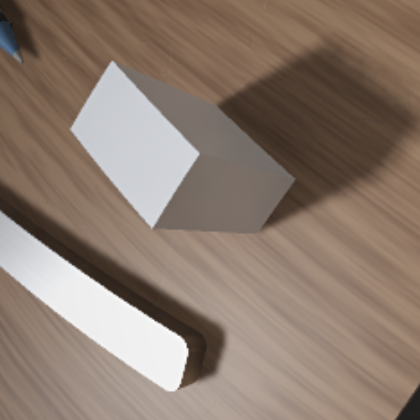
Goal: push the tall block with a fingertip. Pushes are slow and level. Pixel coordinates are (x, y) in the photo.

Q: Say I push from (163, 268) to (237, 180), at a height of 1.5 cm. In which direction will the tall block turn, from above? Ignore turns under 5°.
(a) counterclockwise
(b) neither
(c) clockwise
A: a
